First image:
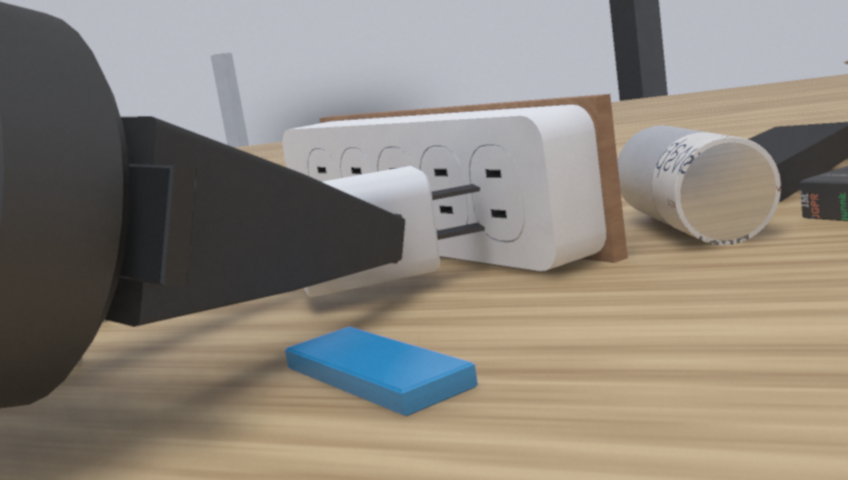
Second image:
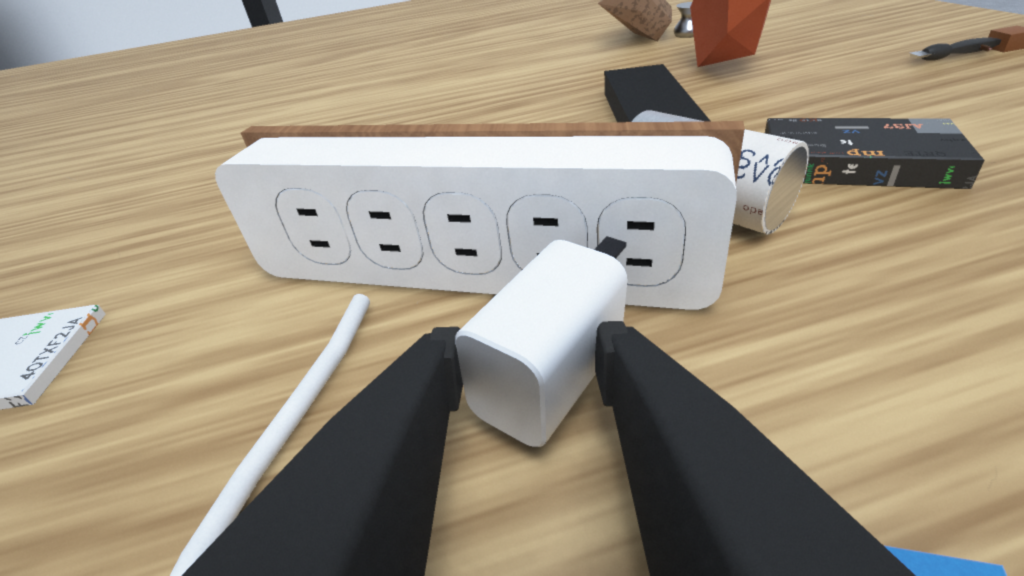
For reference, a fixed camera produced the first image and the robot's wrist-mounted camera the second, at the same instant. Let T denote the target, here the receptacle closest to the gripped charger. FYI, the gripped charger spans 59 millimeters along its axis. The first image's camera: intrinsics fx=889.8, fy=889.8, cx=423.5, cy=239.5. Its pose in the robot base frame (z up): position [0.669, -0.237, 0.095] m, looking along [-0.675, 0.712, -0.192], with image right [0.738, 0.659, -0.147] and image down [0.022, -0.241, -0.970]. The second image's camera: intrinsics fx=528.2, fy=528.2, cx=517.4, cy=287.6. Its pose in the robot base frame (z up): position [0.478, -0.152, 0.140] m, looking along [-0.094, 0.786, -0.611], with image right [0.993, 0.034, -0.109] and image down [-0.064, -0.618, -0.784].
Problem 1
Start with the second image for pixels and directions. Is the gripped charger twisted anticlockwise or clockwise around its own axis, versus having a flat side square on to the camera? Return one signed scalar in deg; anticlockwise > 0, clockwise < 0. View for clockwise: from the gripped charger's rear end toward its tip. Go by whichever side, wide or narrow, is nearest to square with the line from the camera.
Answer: 28

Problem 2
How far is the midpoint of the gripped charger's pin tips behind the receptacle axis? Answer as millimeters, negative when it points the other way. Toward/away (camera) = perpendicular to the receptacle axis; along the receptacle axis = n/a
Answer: 4.8

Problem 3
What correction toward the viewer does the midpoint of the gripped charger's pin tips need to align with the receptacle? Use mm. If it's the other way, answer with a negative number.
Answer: 4.8

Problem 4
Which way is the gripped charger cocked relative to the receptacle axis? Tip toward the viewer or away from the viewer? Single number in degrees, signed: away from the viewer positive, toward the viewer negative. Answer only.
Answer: -2

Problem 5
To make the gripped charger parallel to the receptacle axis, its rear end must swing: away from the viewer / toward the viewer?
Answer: Toward

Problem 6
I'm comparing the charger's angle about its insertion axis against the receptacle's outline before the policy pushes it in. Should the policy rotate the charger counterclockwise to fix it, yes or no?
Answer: Yes.

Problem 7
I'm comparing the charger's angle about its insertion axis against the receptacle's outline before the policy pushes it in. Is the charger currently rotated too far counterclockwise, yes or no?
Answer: No.

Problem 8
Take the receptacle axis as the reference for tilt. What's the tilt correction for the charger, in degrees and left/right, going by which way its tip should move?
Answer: 20° left

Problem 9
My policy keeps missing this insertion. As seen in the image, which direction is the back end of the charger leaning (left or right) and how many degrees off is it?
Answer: Left, 20 degrees
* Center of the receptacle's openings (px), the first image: x=496, y=193
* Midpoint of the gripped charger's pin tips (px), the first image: x=479, y=206
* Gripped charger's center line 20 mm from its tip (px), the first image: x=419, y=218
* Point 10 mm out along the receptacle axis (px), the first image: x=471, y=200
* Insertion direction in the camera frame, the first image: [0.80, -0.23, 0.55]
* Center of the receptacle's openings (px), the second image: x=639, y=244
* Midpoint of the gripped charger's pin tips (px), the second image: x=615, y=258
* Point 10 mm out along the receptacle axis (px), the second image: x=637, y=264
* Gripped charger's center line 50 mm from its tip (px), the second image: x=520, y=368
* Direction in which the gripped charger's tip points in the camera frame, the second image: [0.56, -0.56, 0.61]
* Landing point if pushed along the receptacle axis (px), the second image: x=616, y=254
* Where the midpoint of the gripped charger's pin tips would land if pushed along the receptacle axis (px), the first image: x=484, y=205

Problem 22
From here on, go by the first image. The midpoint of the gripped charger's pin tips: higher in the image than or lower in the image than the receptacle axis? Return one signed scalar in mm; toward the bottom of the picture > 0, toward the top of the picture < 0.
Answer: 2.6
